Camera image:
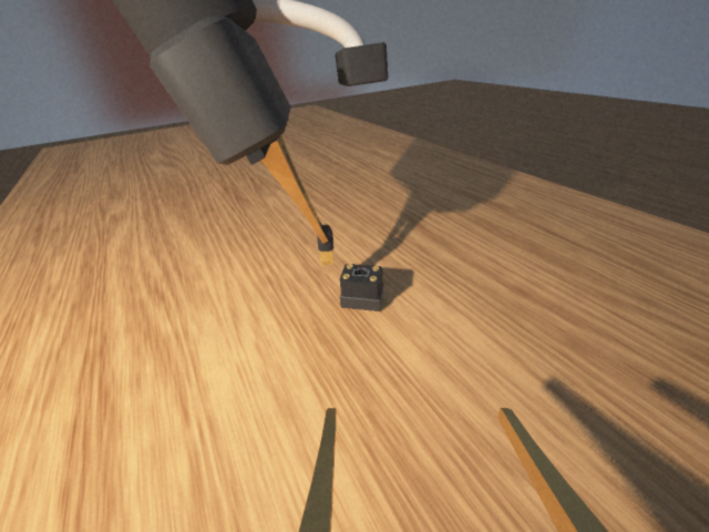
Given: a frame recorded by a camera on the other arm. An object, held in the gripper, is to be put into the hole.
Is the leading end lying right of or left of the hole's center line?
Left

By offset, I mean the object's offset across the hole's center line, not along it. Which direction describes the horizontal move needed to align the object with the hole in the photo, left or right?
Right
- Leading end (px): (327, 263)
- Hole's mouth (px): (360, 272)

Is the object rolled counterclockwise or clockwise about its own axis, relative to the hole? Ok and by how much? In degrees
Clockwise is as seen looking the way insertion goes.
Unclear from this view: probably between 10° clockwise and 23° counterclockwise. A closer look or another angle would help.
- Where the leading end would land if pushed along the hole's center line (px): (327, 265)

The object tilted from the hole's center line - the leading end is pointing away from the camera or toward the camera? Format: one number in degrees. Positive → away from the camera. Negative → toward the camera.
-5

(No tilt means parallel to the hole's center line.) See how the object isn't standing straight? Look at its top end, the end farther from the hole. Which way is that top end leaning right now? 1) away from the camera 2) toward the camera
1
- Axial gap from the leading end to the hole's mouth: 2.8 mm
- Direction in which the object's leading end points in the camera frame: [0.03, 0.87, 0.50]

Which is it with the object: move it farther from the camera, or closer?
Move it closer to the camera, 14.5 mm.
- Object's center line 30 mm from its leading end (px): (324, 233)

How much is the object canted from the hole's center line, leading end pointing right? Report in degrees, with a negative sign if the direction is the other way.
-2
